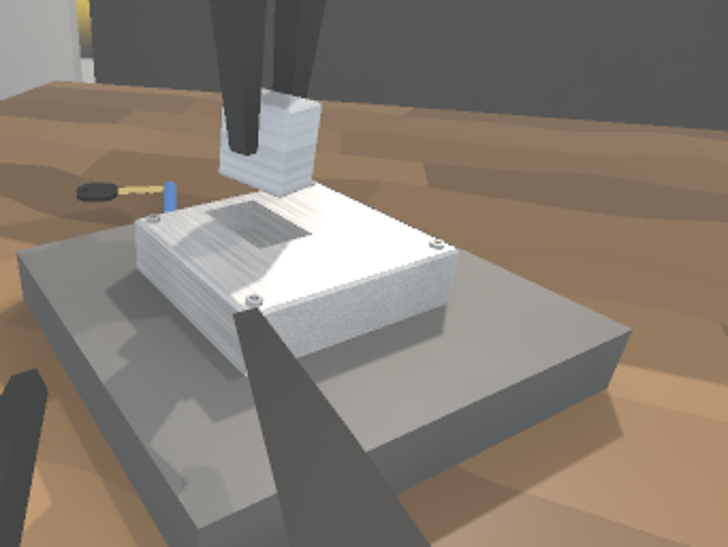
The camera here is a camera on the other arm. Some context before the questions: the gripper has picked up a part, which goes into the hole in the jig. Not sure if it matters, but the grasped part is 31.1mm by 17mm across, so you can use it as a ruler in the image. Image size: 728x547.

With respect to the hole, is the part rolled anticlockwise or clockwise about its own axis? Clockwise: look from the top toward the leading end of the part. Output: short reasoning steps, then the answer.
Across its leading end, its midline runs from (235, 170) to (293, 192)
Matched to the hole, that would run from (242, 168) to (287, 194)
So it's rolled about 13° anticlockwise
Answer: Anticlockwise
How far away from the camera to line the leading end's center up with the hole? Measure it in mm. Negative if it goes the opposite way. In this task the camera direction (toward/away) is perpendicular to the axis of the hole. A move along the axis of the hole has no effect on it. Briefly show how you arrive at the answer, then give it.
Leading end at (263, 181), hole at (255, 222)
Gap along the axis ≈ 14.7 mm
Pushed straight in, it lands at (261, 216)
Its miss has a component of 6.3 px further from the camera
Scale that way ≈ 1.06 px/mm
Offset = 6.3 / 1.06 = 5.9 mm
Answer: -5.9
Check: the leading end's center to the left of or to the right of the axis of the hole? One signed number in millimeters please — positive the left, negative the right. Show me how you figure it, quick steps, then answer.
Leading end at (263, 181), hole at (255, 222)
Gap along the axis ≈ 14.7 mm
Pushed straight in, it lands at (261, 216)
Its miss has a component of 4.8 px to the right
Scale that way ≈ 2.59 px/mm
Offset = 4.8 / 2.59 = 1.9 mm
Answer: -1.9
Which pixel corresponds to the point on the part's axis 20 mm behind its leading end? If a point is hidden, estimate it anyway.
(268, 130)
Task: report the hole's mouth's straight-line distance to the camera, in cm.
23.7 cm
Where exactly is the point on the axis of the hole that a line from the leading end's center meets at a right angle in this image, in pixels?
(258, 186)
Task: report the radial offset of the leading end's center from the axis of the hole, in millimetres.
6.3
